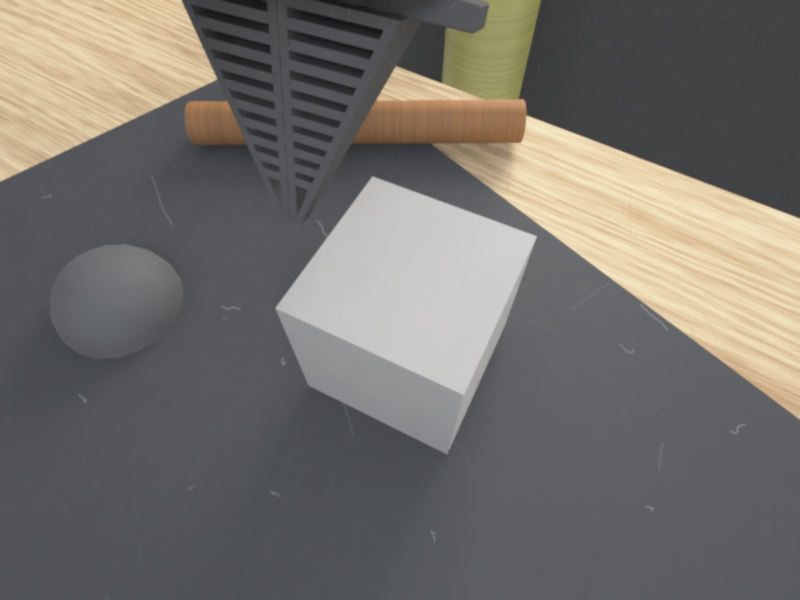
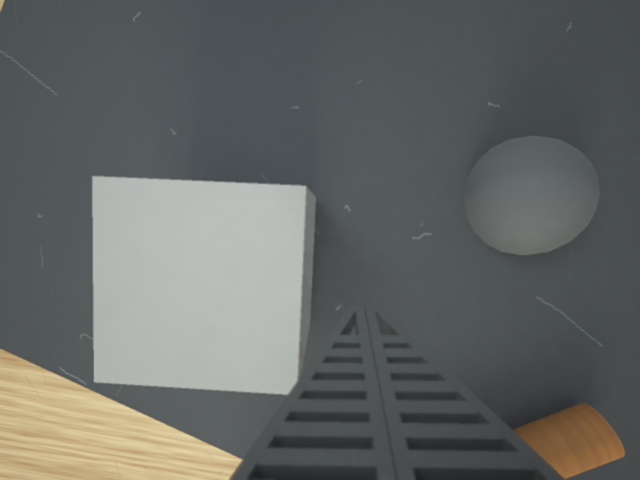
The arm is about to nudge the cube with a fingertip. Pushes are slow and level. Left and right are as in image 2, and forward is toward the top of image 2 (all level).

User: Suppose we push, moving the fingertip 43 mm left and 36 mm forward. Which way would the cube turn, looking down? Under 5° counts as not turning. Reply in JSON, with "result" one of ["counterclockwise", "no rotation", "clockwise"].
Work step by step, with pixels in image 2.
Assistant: The push goes from [364, 311] to [220, 193].
In image 2, it goes mostly left.
The center of mass is at [229, 269]. Projected to the push's height, it's at [205, 282].
The push's line passes above the center of mass.
Pushing left, above the center of mass, turns it counterclockwise.
Answer: {"result": "counterclockwise"}

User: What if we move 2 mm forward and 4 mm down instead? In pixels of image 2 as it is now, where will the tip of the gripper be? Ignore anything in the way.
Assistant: [362, 301]

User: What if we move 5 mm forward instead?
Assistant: [364, 295]

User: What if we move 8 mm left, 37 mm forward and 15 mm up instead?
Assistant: [339, 184]

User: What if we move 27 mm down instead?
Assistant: [356, 290]

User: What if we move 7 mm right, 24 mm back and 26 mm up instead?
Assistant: [407, 447]

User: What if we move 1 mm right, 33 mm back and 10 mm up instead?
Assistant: [370, 438]

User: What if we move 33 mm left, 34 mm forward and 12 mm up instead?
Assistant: [243, 196]

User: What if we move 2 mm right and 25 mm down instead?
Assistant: [361, 292]
